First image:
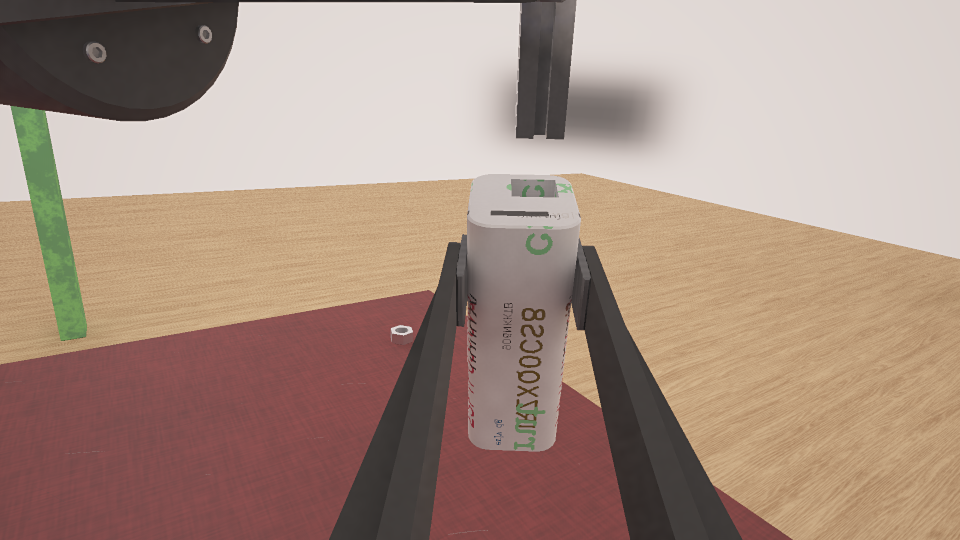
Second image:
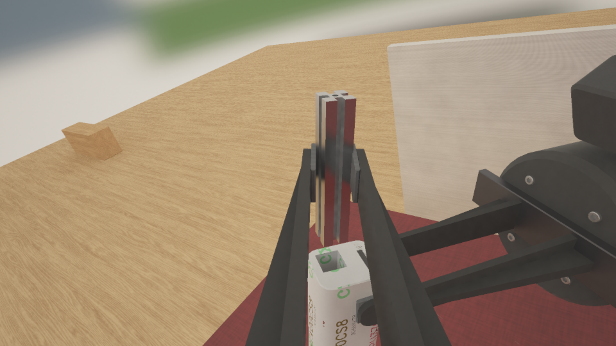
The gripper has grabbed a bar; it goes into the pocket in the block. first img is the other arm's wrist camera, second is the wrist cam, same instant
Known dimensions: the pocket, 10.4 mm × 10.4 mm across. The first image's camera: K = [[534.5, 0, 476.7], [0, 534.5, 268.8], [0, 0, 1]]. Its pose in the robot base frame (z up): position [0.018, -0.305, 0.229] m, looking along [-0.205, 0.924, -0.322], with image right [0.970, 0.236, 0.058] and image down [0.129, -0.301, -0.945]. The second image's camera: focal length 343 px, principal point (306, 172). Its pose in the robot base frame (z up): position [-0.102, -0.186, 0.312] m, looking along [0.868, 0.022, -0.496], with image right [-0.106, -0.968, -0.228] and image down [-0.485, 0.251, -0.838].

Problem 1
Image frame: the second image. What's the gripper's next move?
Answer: It's lined up and straight, so slide it straight in.
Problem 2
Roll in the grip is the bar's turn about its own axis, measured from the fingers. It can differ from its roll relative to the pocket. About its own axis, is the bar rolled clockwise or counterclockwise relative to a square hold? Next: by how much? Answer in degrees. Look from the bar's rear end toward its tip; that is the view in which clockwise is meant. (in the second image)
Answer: 19 degrees counterclockwise
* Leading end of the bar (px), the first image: (538, 131)
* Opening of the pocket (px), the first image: (534, 187)
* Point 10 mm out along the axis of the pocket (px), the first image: (536, 145)
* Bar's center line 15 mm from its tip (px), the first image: (543, 58)
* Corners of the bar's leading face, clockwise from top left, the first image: (514, 124), (559, 125), (564, 139), (515, 138)
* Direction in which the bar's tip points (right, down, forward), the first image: [-0.01, 0.86, 0.51]
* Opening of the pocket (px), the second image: (330, 260)
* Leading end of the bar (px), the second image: (331, 236)
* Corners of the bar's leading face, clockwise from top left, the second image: (315, 231), (338, 226), (347, 241), (323, 247)
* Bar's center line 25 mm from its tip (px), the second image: (332, 182)
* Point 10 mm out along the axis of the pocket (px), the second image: (331, 242)
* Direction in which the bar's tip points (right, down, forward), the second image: [0.01, 0.87, 0.49]
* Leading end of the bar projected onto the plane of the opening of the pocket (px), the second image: (330, 260)
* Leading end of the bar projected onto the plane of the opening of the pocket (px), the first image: (534, 187)
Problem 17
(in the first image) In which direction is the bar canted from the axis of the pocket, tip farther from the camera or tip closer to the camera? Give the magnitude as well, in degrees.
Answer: 0 degrees
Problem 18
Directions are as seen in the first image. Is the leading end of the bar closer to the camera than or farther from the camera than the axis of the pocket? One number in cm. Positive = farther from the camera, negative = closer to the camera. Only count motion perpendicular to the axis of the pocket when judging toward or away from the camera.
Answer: 0.00
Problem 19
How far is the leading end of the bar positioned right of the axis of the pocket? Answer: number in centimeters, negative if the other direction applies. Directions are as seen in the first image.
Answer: +0.02
